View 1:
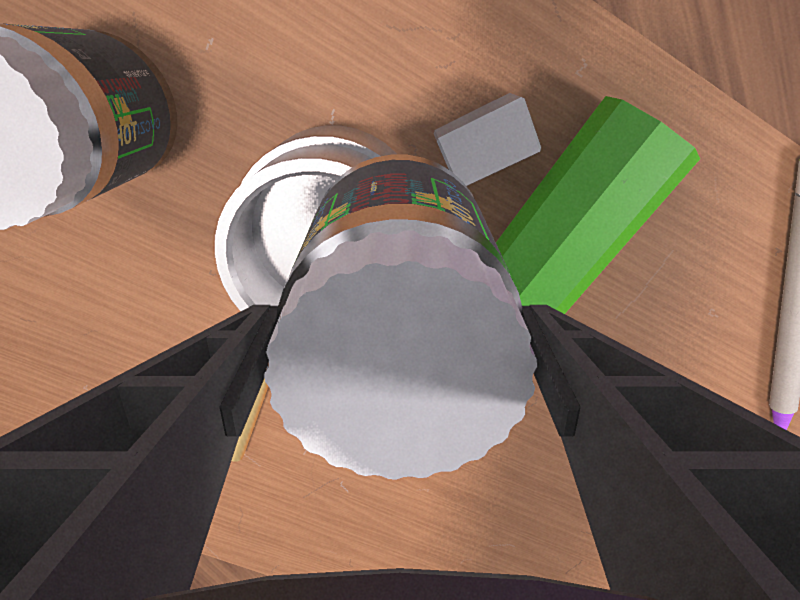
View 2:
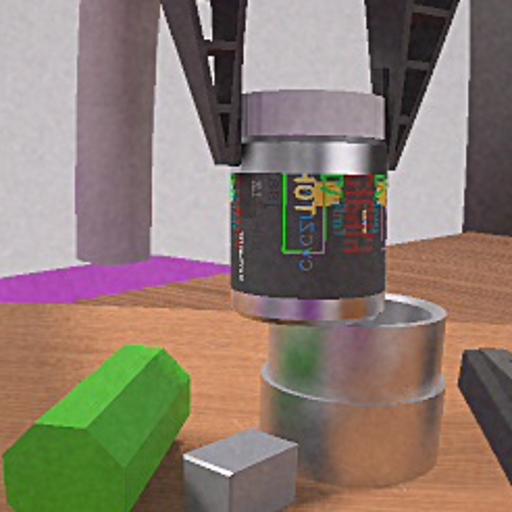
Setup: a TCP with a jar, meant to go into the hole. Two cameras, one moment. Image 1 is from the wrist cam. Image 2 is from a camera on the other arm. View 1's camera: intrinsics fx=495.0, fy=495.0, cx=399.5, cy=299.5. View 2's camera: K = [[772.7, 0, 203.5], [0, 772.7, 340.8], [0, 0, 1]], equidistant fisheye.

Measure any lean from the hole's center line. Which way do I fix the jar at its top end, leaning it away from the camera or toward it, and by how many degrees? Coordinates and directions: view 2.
Toward the camera, 2°
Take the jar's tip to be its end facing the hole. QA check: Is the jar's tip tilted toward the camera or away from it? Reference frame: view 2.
The tip is tilted 2° toward the camera.
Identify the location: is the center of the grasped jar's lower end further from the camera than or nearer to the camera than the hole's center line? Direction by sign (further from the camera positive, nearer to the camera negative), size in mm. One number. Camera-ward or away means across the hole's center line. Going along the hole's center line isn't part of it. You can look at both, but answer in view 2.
-18
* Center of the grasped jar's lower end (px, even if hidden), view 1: [398, 237]
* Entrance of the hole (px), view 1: [317, 262]
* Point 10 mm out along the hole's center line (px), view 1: [311, 276]
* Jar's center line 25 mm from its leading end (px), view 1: [399, 278]
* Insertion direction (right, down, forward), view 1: [0.00, -0.45, 0.89]
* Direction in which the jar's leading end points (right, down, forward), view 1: [-0.01, -0.48, 0.88]
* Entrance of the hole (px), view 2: [358, 306]
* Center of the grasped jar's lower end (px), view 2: [307, 312]
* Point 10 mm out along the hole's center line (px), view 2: [359, 275]
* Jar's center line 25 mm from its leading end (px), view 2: [308, 228]
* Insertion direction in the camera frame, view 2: [-0.02, 0.97, 0.25]
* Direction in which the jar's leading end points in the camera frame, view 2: [0.01, 0.98, 0.22]
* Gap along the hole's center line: 1 mm
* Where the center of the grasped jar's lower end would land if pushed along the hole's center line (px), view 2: [307, 315]
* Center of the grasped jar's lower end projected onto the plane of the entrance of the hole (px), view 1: [398, 236]
